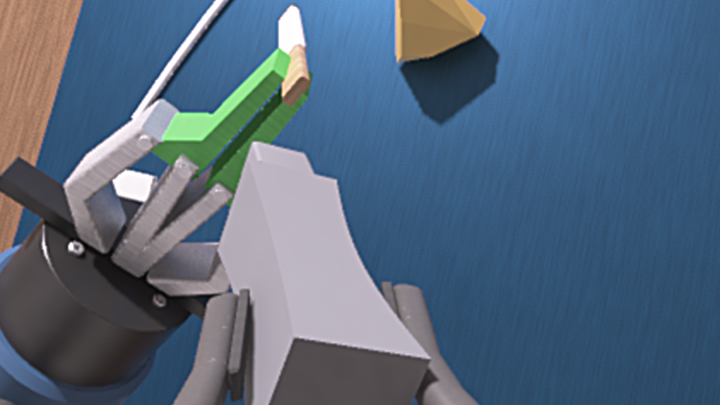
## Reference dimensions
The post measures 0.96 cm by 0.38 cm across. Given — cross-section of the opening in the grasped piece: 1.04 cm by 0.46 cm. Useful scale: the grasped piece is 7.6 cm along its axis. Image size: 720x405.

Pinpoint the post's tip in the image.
(296, 91)
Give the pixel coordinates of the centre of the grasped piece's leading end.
(267, 183)
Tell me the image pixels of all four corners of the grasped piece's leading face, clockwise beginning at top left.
(252, 140), (307, 153), (281, 225), (228, 213)
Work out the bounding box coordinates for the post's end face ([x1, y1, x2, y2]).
[280, 74, 312, 107]
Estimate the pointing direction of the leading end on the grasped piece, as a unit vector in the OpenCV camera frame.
[-0.25, -0.35, 0.90]
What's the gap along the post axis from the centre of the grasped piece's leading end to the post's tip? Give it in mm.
Hard to tell from nearly end-on: about 35 to 56 mm. A look from the side would settle it.
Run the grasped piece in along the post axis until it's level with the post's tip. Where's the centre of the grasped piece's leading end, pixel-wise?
(269, 125)
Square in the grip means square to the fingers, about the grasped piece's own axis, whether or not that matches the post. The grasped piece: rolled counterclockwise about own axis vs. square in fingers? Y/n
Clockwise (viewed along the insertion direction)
No
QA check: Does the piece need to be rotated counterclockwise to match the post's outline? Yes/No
No
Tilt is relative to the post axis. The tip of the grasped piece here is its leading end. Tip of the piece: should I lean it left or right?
Right.
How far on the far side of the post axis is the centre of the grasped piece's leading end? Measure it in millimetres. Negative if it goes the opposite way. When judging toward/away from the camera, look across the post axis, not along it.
+10.2
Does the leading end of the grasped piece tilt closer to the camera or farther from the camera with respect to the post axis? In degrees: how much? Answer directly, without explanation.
Closer, 2 deg
